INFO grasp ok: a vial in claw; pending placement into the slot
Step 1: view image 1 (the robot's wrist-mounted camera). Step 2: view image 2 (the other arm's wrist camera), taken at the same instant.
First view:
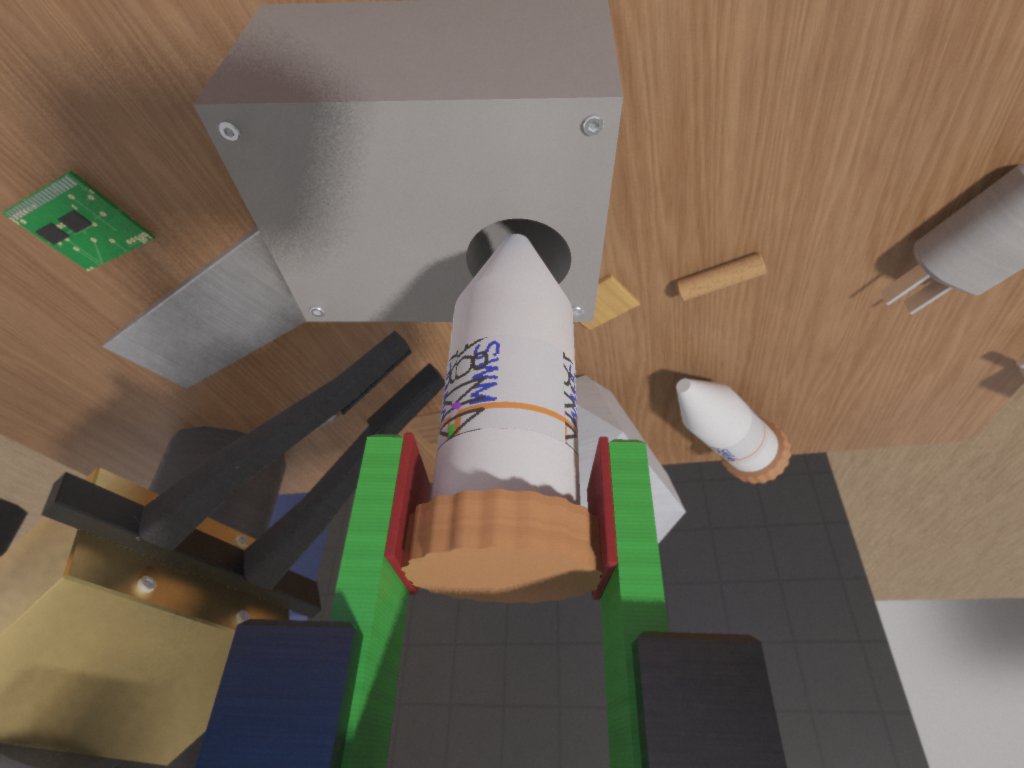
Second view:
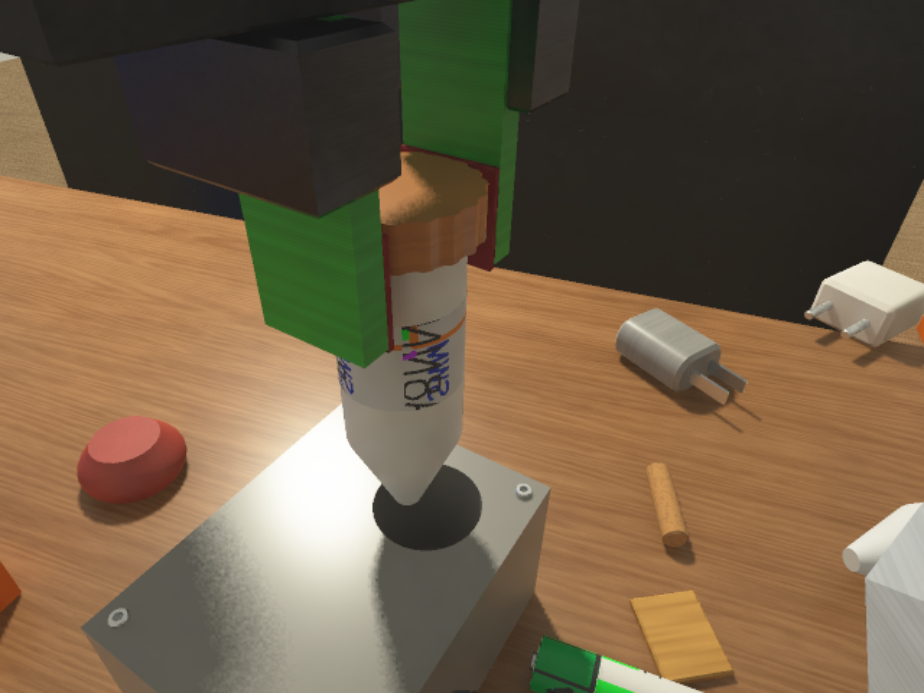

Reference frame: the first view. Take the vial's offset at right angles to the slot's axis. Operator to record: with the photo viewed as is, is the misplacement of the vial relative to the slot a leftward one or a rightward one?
Leftward

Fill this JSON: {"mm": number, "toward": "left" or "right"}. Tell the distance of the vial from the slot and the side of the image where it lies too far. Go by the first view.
{"mm": 0.8, "toward": "left"}

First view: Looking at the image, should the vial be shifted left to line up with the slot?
No

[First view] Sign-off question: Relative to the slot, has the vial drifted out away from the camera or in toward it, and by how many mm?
In toward the camera, 5.9 mm

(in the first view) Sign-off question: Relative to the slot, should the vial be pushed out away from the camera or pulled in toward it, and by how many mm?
Out away from the camera, 5.9 mm
